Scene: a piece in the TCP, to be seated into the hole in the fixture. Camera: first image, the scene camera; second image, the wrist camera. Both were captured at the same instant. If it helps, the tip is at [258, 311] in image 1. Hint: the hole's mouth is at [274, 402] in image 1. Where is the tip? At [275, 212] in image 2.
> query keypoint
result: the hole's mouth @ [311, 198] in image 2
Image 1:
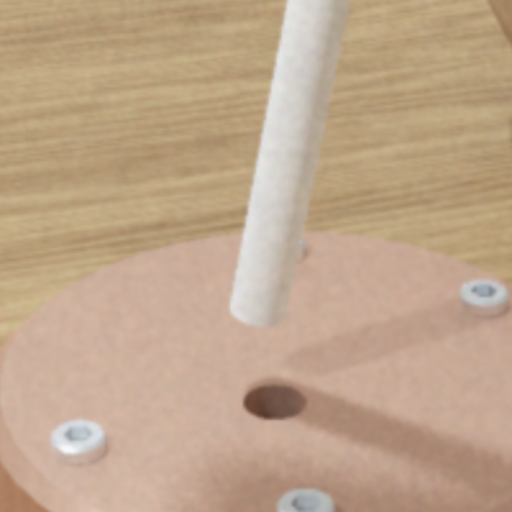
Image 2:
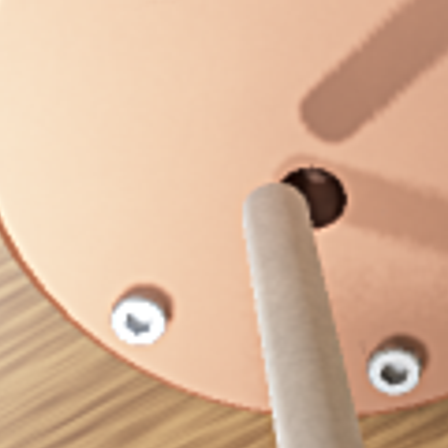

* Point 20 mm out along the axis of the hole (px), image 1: [275, 248]
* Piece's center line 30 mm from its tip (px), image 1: [304, 74]
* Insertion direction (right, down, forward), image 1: [-0.01, 0.91, 0.42]
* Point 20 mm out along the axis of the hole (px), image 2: [298, 300]
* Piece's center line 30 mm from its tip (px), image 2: [305, 371]
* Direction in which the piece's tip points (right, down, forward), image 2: [-0.16, -0.45, 0.88]
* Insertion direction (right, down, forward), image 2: [0.01, -0.50, 0.87]
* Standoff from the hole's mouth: 9.5 mm
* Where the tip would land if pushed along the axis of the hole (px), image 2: [282, 167]
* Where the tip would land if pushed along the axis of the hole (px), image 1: [258, 382]
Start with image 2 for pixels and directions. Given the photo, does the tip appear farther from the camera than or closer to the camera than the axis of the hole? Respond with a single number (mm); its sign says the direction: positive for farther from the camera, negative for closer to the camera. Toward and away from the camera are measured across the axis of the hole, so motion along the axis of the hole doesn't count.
-3.1
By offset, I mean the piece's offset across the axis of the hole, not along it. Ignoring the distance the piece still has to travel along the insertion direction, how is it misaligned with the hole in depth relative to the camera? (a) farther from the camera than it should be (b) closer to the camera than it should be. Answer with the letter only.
b
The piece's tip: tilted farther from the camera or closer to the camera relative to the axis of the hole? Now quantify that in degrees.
Farther, 4.2°
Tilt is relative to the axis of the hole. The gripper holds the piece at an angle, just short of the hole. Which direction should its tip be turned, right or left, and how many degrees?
Right, 8.8 degrees
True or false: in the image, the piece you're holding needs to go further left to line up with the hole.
False
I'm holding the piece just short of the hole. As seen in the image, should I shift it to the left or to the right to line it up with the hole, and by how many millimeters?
To the right, 3.4 mm
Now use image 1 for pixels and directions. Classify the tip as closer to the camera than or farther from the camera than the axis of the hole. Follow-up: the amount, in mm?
Farther, 4.2 mm
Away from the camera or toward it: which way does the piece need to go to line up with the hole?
toward
